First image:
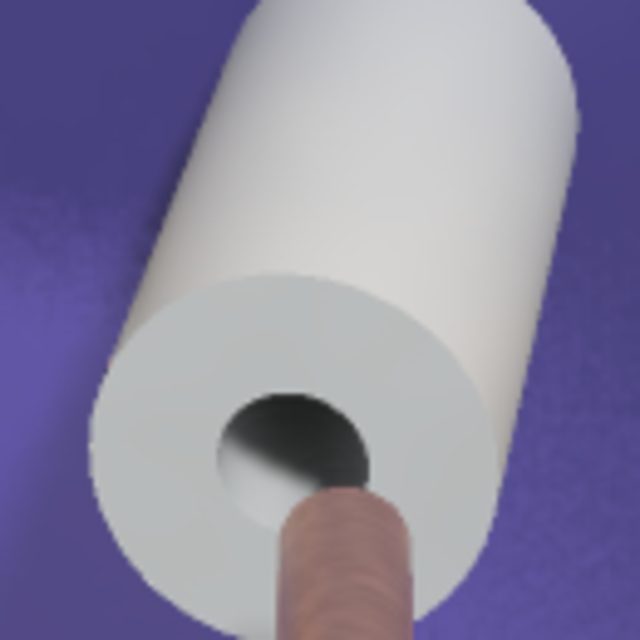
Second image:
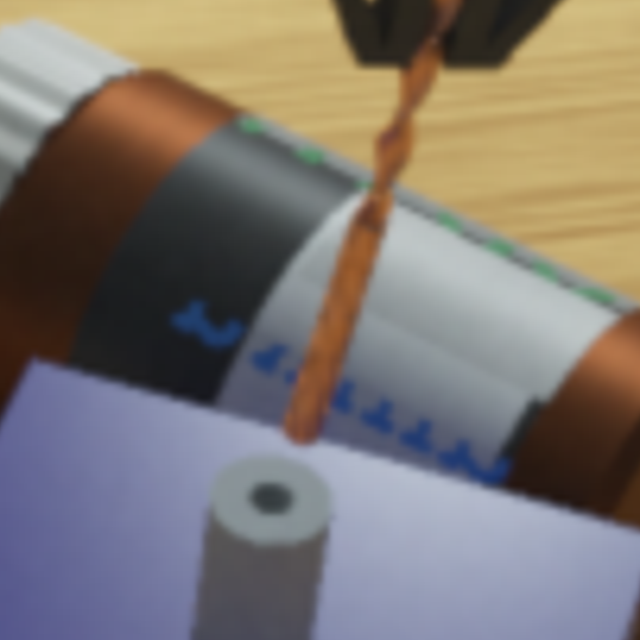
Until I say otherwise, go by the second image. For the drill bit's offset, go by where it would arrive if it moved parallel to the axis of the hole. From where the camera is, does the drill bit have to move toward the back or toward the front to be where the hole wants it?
front
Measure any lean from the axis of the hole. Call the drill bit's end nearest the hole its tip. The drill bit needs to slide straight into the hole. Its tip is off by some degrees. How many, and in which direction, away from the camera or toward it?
2 degrees, toward the camera.
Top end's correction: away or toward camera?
toward
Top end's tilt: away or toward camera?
away
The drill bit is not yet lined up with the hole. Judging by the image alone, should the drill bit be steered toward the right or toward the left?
Toward the left
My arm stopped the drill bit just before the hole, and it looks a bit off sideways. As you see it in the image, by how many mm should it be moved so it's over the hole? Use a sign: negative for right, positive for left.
+1.5 mm
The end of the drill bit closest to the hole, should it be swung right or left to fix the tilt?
It should be swung right.
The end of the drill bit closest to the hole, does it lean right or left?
It leans left.
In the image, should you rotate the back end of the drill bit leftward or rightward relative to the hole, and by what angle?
Leftward, 7°
